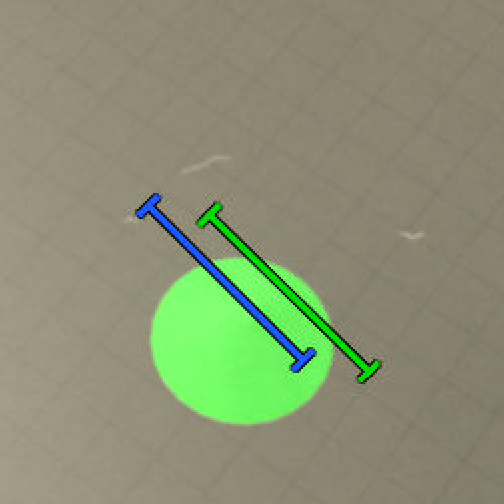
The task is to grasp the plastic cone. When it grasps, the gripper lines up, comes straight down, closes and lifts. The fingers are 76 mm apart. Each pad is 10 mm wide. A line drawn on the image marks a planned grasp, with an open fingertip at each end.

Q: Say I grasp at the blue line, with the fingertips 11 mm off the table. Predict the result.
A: It slips out of the fingers as they lift.
